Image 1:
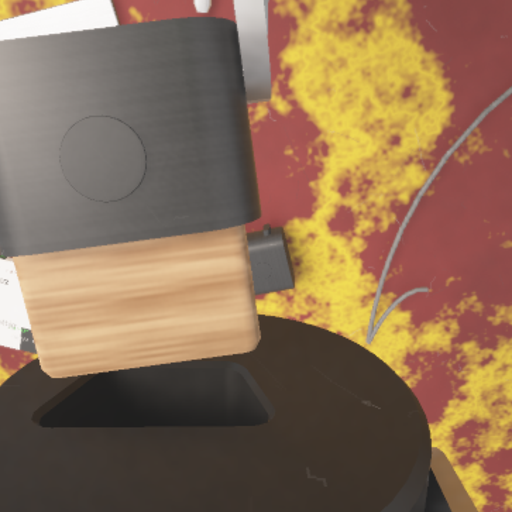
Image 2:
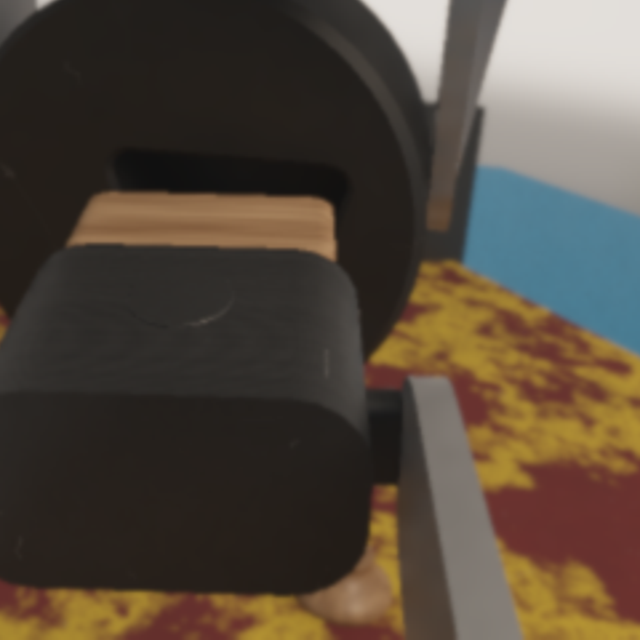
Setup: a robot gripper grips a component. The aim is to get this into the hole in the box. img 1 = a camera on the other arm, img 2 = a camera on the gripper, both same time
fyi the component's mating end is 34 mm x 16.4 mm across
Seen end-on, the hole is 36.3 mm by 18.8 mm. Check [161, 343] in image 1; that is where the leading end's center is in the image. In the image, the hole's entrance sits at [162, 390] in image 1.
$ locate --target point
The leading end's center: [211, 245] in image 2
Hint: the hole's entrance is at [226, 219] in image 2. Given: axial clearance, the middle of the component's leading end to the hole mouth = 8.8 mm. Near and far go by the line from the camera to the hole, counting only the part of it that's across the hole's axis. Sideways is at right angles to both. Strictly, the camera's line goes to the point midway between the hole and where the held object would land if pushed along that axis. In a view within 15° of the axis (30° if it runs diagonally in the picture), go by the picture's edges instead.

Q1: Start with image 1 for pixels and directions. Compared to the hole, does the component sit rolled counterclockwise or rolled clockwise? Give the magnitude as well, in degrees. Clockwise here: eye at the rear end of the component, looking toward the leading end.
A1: 0.0°
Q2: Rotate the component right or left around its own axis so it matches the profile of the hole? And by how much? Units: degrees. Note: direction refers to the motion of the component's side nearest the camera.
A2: 0.0°
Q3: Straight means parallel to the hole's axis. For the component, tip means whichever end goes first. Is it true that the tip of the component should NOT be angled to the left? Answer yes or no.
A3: no
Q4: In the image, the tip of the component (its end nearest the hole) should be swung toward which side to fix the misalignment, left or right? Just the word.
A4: left
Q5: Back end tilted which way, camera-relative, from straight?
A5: Away from the camera.
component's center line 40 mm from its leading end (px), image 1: [113, 97]
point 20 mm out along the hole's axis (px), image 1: [158, 280]
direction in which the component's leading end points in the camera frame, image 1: [0.12, 0.96, 0.24]
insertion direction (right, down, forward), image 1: [-0.02, 0.97, 0.26]
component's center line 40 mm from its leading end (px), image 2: [170, 442]
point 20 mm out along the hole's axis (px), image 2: [190, 284]
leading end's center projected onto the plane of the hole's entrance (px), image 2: [225, 219]
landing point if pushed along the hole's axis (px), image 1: [163, 390]
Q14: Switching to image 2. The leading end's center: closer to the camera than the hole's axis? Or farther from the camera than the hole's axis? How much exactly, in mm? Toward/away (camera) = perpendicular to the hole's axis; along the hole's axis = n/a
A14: 0.0 mm
